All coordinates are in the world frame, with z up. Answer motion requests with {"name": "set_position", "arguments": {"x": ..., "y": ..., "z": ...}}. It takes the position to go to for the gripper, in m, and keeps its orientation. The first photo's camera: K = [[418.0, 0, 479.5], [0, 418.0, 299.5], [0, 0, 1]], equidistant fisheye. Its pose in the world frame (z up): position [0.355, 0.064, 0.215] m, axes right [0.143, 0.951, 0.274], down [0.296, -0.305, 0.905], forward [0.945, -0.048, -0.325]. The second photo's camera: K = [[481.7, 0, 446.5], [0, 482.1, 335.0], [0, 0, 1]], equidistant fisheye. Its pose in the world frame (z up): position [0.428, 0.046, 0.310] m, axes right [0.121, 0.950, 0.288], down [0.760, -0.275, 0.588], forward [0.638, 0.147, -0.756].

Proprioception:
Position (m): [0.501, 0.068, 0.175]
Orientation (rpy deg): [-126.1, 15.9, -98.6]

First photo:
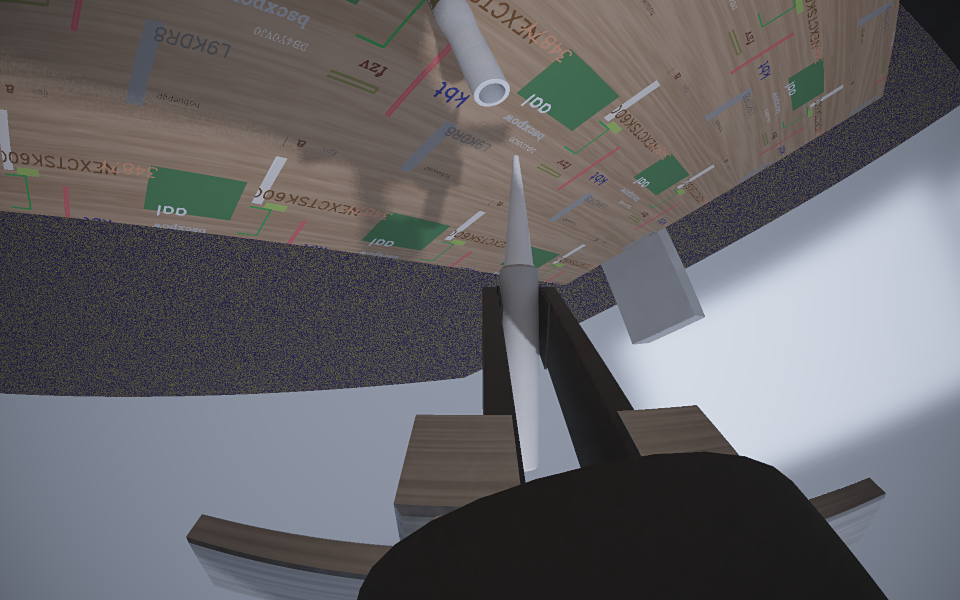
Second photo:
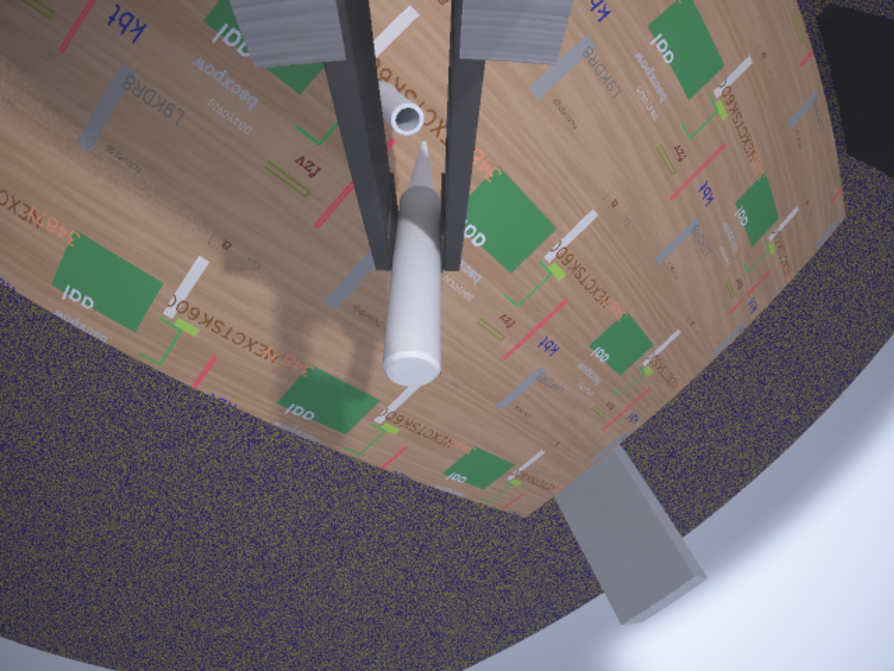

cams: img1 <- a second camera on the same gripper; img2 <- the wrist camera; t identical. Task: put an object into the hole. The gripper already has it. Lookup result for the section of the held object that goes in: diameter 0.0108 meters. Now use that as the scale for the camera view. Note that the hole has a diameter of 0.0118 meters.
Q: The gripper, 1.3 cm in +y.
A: {"name": "set_position", "arguments": {"x": 0.501, "y": 0.081, "z": 0.175}}
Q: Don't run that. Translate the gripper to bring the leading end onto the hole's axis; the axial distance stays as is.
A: {"name": "set_position", "arguments": {"x": 0.498, "y": 0.069, "z": 0.175}}
